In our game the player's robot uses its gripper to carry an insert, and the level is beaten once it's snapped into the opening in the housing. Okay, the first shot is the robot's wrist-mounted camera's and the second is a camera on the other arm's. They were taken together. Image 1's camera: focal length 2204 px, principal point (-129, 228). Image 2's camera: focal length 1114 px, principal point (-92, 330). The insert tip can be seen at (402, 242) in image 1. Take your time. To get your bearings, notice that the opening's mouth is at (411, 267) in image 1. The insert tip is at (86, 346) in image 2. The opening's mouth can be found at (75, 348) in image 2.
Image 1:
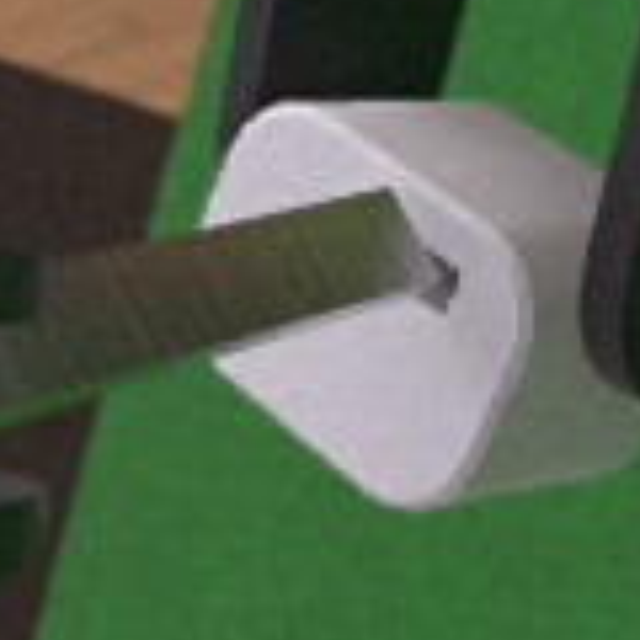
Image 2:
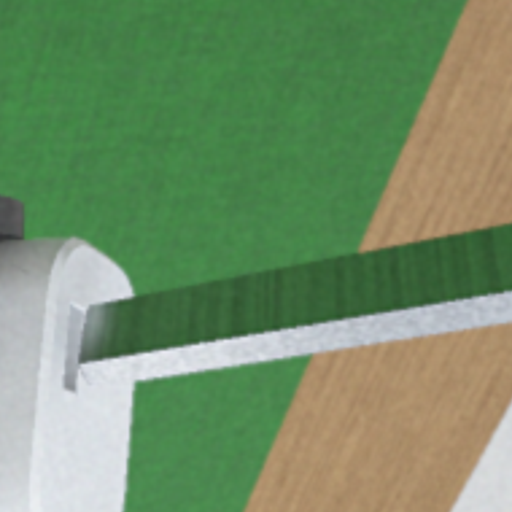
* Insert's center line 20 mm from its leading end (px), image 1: (248, 283)
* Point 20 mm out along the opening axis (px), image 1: (219, 283)
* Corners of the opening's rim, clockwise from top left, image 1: (381, 217), (461, 274), (441, 317), (363, 260)
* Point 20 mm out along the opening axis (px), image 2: (290, 352)
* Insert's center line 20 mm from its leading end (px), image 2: (307, 307)
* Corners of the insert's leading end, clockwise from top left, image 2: (85, 305), (97, 328), (87, 388), (74, 365)
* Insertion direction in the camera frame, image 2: [-0.85, -0.01, 0.52]
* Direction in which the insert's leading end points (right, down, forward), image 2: [-0.86, 0.17, 0.49]
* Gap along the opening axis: 2.0 mm
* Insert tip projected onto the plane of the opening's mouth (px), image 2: (66, 346)
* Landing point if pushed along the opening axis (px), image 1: (420, 240)
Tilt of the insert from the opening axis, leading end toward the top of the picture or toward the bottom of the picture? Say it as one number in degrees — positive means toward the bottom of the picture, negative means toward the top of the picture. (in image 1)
-5
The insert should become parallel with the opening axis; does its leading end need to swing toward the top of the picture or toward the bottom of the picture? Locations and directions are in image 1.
Down
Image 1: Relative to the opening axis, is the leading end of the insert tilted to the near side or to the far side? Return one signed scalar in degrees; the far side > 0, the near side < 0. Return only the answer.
9
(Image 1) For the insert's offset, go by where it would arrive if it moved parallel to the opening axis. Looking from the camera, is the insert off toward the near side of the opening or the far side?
Near side
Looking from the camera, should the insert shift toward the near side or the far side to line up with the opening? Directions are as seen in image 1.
Far side
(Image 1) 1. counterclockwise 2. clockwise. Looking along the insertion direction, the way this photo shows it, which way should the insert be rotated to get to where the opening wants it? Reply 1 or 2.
1
